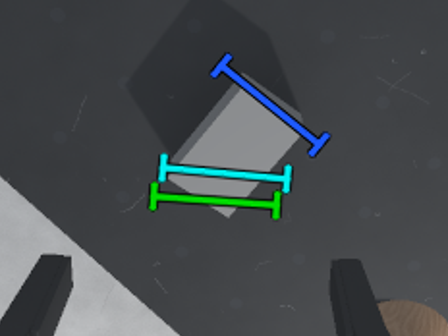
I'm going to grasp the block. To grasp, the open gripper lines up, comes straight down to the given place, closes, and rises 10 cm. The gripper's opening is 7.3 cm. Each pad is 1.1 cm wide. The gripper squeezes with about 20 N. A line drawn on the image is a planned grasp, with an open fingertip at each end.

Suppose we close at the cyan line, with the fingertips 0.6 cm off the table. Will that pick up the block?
Yes
